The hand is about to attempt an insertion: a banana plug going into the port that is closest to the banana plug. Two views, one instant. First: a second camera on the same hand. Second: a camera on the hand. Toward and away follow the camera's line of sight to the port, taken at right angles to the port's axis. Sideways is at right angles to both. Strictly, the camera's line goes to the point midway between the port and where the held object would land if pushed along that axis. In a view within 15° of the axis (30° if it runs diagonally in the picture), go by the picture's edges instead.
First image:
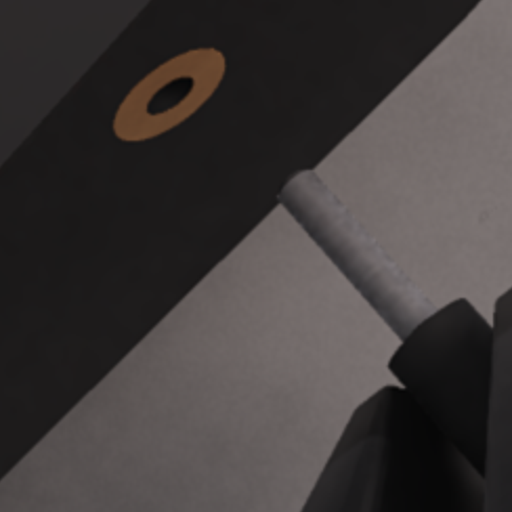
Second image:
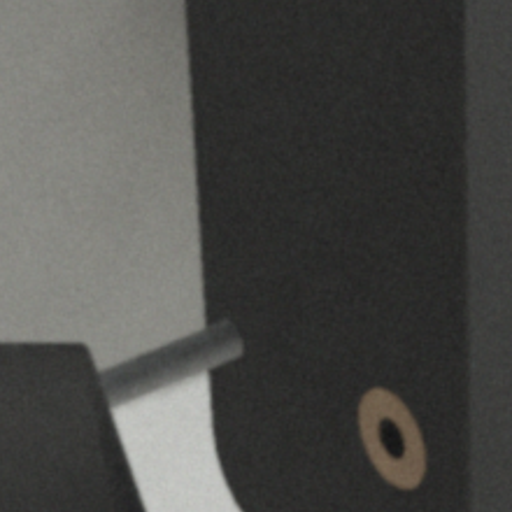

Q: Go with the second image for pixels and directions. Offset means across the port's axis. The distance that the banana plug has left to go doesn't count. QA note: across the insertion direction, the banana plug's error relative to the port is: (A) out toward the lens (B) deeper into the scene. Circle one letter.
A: B
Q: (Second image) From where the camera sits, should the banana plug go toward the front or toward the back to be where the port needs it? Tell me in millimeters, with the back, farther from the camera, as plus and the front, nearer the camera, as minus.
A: -14.8 mm
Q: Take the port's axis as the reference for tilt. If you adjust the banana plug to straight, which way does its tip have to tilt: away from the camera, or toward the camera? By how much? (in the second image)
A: Away from the camera, 2 degrees
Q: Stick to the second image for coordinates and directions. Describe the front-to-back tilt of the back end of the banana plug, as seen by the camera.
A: Leaning away from the camera
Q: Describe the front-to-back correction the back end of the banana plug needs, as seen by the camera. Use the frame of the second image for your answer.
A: Leaning toward the camera
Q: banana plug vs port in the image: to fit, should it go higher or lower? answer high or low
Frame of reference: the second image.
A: low
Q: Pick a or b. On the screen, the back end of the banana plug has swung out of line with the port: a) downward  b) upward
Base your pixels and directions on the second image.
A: a
